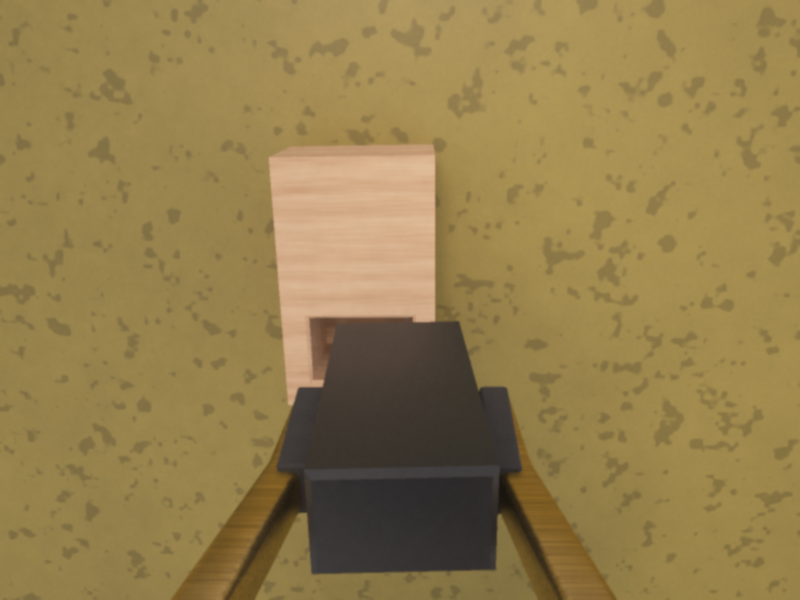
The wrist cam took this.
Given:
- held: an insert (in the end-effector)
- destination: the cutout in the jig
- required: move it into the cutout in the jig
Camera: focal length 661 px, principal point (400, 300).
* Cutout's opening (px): (361, 350)
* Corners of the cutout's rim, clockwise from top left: (308, 318), (412, 318), (413, 381), (312, 381)
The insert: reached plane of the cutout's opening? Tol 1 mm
No
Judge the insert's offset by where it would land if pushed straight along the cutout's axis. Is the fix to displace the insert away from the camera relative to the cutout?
Yes
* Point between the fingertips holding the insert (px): (402, 408)
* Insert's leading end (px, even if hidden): (398, 357)
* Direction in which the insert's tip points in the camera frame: [-0.01, -0.32, 0.95]
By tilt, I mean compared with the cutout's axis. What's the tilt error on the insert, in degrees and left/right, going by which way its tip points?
3° left
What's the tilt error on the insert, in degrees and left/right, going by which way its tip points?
3° left
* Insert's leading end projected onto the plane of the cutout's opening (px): (402, 318)
